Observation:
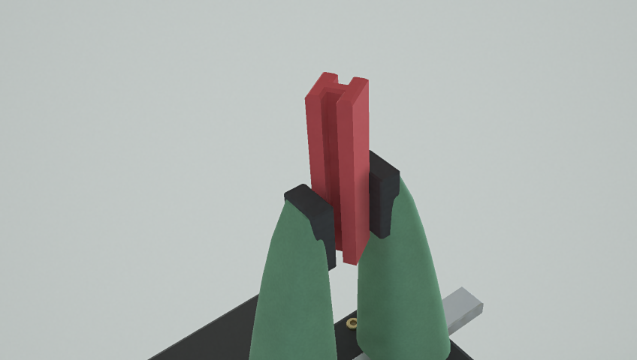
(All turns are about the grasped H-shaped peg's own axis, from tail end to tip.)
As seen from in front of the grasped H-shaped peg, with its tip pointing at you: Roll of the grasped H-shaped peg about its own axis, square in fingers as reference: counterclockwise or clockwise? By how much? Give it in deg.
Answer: 32° counterclockwise
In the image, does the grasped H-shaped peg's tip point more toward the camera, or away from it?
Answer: Toward
